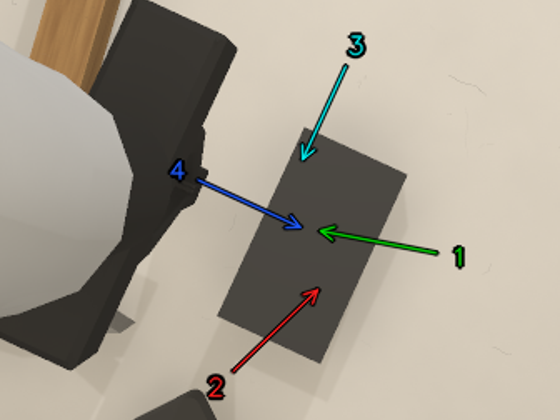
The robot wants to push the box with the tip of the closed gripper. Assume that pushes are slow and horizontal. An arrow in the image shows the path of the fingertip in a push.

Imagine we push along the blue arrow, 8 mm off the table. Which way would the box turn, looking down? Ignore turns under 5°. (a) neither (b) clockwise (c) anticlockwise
a
